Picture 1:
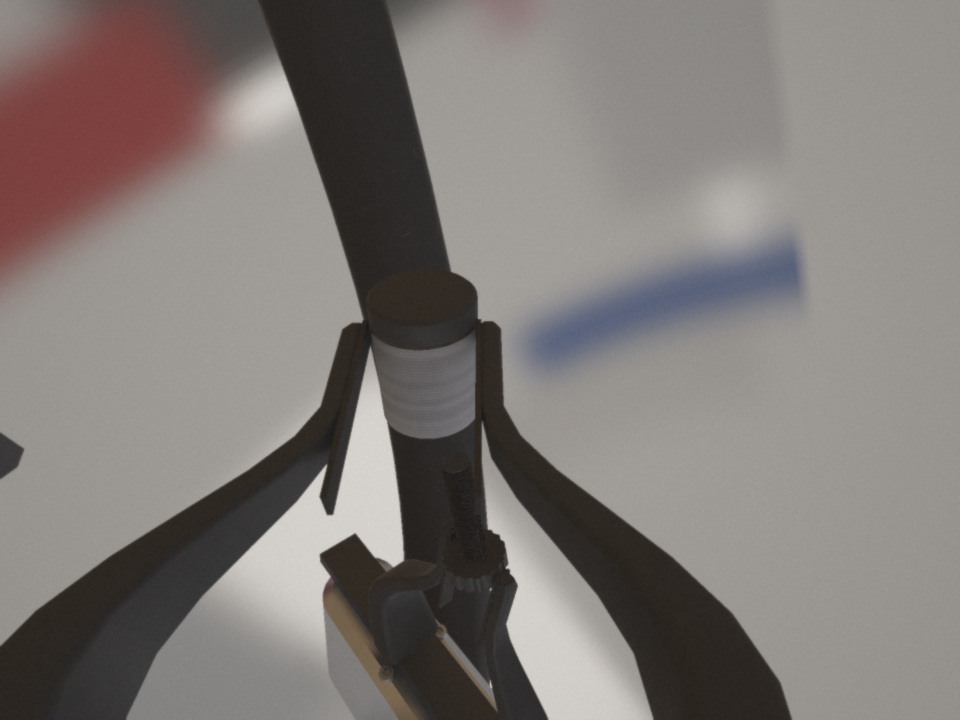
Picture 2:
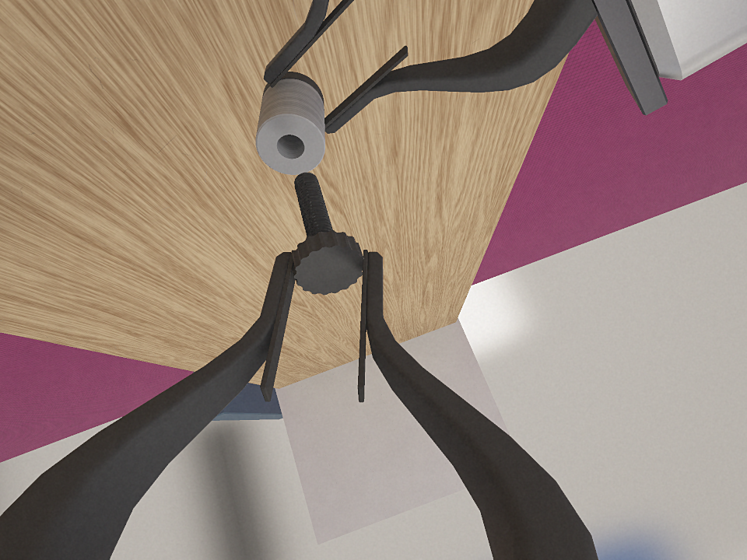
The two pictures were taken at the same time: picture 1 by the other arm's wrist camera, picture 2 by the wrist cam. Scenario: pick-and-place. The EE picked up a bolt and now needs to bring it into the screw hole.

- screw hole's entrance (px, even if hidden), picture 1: (431, 406)
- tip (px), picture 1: (455, 461)
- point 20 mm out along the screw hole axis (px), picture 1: (438, 478)
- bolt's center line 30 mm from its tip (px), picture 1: (476, 565)
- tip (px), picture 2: (305, 181)
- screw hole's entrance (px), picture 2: (290, 147)
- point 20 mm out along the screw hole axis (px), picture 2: (287, 195)
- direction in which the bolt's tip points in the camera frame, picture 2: [-0.26, -0.74, 0.62]
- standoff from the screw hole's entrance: 13 mm
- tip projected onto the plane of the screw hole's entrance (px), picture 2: (306, 151)
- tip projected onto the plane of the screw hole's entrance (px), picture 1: (452, 412)

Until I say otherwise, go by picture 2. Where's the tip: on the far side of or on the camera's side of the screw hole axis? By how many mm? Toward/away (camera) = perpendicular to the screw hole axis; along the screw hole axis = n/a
far side, 1 mm

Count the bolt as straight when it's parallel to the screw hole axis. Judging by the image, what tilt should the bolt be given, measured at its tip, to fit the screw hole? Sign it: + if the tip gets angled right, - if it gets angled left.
10.0°

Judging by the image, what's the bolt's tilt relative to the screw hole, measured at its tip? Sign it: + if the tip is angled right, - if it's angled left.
-10.0°

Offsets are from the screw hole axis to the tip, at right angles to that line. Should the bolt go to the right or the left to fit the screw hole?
It should go to the left.

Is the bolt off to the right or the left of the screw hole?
It's off to the right.
